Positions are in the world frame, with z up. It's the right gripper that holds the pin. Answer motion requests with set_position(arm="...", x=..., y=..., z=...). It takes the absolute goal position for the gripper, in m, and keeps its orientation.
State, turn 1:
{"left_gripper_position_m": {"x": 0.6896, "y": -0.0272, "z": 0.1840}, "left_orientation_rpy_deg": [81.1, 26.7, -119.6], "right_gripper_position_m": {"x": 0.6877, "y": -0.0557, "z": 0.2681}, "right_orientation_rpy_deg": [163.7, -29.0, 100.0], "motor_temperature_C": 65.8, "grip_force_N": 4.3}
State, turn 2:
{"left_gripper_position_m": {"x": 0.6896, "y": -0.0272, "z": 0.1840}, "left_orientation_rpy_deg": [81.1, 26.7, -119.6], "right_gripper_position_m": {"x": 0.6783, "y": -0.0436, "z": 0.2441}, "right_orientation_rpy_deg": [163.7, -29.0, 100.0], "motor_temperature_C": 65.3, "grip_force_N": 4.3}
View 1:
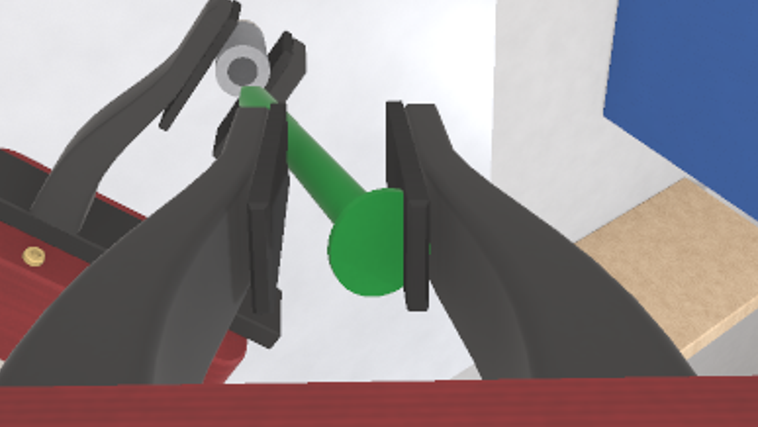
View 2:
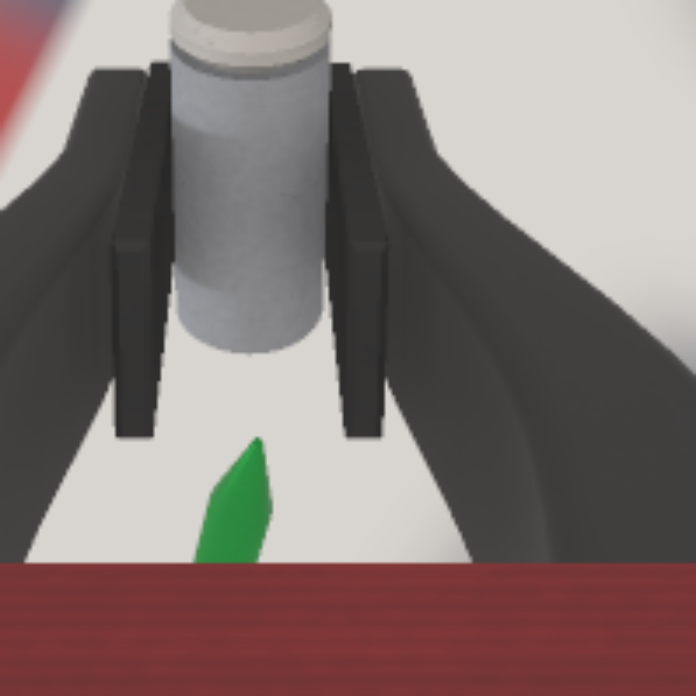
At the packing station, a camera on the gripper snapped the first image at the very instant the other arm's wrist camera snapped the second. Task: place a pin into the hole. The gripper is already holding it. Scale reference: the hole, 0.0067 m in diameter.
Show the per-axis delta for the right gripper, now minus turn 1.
{"x": -0.0094, "y": 0.0121, "z": -0.0240}
